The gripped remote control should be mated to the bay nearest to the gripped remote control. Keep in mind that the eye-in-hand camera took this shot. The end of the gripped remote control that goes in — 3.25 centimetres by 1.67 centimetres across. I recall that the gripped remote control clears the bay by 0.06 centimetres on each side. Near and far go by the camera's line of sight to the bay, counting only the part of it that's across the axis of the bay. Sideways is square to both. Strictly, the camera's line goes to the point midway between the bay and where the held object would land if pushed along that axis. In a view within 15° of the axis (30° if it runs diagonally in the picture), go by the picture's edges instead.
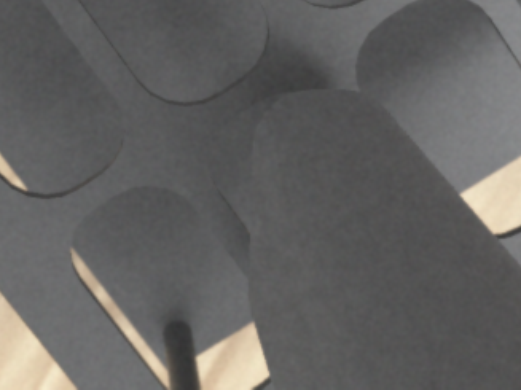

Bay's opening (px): [320, 213]
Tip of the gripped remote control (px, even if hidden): [319, 217]
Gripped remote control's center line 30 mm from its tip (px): [389, 354]
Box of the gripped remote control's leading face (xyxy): [255, 94, 386, 334]
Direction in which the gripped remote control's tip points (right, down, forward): [0.02, -0.22, 0.97]
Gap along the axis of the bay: 8.1 mm
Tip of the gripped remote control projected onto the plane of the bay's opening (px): [306, 190]
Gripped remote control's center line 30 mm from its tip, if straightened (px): [387, 355]
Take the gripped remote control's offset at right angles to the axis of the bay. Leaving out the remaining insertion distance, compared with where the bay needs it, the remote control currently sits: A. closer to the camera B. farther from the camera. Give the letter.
A
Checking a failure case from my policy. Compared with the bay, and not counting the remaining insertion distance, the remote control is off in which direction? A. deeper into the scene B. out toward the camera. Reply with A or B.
B
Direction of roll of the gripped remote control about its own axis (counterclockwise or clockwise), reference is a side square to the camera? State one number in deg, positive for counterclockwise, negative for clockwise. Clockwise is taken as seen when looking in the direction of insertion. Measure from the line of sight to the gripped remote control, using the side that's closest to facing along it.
-27
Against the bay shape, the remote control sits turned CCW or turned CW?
CW
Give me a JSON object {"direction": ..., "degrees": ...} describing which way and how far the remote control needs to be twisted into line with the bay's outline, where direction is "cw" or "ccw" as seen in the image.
{"direction": "ccw", "degrees": 35}
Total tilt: 0°
